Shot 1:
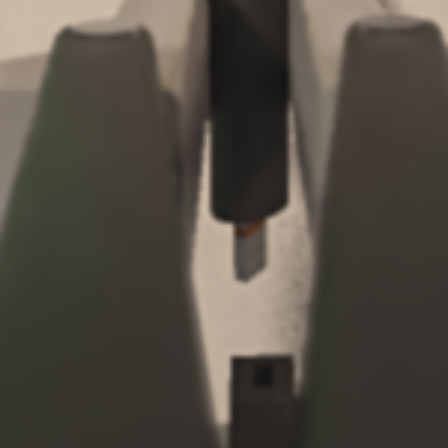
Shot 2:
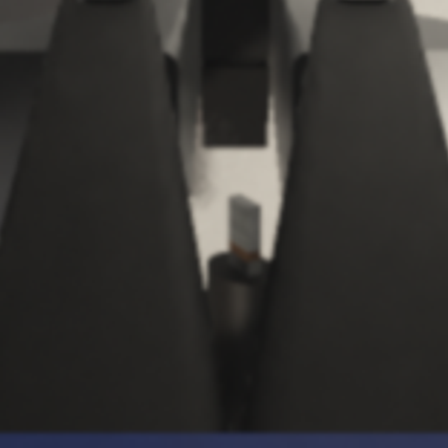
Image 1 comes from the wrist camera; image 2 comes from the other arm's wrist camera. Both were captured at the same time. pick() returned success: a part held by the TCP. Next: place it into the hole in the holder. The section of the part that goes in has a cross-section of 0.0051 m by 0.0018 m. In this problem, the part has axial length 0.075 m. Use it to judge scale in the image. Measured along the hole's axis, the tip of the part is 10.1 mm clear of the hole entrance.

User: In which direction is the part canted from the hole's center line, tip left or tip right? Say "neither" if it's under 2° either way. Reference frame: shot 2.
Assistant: neither
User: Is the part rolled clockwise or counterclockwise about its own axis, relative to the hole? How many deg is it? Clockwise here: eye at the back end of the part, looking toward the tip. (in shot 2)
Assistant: Can't tell exactly from this view: probably between 39° clockwise and 6° clockwise. I'd look again from closer, or from another side.
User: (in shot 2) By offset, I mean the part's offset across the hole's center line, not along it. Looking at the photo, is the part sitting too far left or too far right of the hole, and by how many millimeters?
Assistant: Too far right, 1.1 mm
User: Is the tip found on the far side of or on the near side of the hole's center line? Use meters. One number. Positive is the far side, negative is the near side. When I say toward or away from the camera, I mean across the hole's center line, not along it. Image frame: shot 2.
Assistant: 0.0050
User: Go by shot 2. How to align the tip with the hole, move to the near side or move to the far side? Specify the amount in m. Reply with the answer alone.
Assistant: 0.0050 m to the near side
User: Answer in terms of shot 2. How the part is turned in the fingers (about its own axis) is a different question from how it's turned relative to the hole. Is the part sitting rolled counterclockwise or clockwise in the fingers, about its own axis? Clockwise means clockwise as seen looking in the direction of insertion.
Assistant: clockwise
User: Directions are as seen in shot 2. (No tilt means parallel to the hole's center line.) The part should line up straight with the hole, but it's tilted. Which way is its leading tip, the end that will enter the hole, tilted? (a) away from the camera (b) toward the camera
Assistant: a
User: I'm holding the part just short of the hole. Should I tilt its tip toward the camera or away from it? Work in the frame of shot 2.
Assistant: Toward the camera.
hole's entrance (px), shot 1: [262, 374]
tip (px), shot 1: [251, 273]
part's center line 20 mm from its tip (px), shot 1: [249, 109]
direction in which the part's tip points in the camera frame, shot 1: [0.00, 0.98, 0.20]
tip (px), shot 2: [244, 200]
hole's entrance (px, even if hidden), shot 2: [235, 133]
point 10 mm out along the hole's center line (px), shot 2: [235, 215]
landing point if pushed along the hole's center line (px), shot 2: [244, 120]
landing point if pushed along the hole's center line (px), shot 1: [252, 355]
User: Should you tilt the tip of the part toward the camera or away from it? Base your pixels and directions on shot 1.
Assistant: toward
